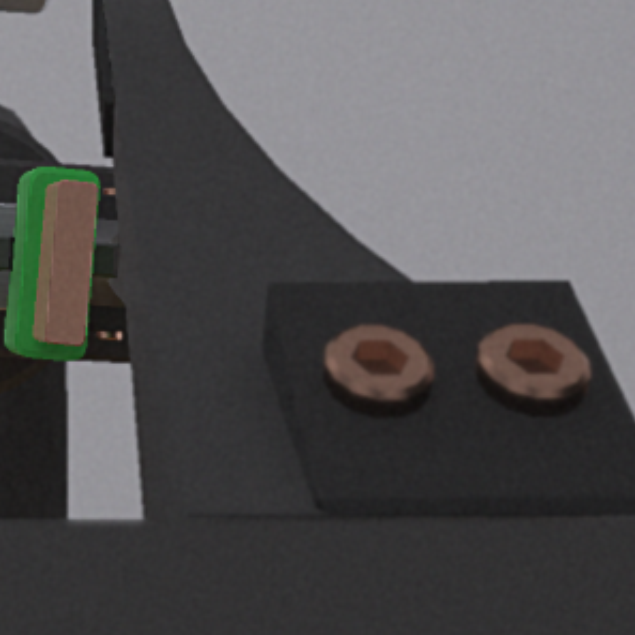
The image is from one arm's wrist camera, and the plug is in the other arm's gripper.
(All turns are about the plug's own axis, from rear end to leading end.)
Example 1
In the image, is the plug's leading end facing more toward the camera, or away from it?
Toward
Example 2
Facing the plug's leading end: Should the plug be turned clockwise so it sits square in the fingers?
No
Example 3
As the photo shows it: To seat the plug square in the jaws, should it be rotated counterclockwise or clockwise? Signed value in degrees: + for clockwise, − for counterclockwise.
-2
